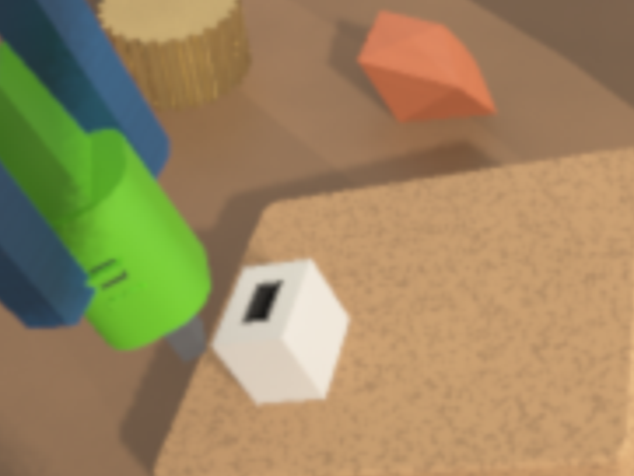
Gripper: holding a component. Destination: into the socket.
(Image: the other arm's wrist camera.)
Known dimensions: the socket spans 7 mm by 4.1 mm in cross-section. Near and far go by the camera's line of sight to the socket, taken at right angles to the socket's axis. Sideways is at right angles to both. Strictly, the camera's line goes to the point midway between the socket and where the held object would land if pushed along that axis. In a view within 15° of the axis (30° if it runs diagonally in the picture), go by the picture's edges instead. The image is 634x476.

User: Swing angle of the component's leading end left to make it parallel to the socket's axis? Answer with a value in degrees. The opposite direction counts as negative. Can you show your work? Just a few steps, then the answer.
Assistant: Leading end at (194, 342)
30 mm back along its center line: (76, 191)
If it were straight, that would be at (75, 192)
The difference has a component of 1.4 px right
At about 8.57 px/mm, that's 1.4 / 8.57 = 0.2 mm
Its rear end leans asin(0.2 / 30) = 0° that way
Answer: 0

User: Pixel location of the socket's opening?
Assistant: (262, 301)

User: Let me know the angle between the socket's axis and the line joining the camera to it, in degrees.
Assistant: 52

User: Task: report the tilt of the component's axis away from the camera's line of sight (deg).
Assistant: 52

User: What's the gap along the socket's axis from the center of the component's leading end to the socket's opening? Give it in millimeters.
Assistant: 2.3 mm

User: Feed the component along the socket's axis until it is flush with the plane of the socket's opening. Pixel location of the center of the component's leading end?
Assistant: (202, 352)

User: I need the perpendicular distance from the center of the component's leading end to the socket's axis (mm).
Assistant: 10.7
